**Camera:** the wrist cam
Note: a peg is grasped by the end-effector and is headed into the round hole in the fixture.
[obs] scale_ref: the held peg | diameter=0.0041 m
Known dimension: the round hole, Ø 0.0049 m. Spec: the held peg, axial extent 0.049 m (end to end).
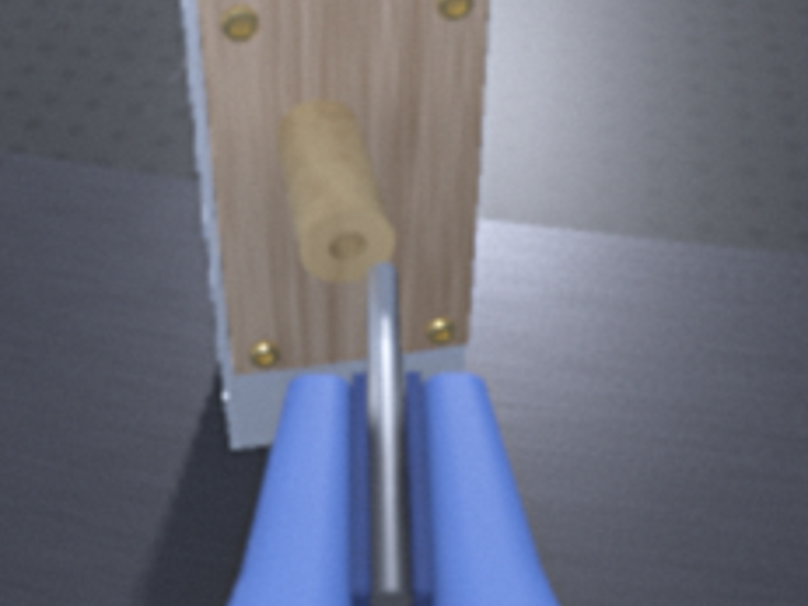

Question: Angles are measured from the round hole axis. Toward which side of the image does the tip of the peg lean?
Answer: Right
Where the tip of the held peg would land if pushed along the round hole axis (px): [371, 240]
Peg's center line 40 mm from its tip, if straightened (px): [457, 527]
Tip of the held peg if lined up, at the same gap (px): [357, 281]
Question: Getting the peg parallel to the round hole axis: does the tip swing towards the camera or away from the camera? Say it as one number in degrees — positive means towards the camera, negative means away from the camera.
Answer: 2
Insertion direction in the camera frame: [-0.19, -0.49, 0.85]
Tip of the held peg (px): [382, 275]
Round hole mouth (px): [347, 246]
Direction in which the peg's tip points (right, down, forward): [-0.01, -0.50, 0.87]
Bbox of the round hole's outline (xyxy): [329, 232, 366, 260]
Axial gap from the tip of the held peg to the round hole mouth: 6.9 mm
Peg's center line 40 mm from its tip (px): [389, 532]
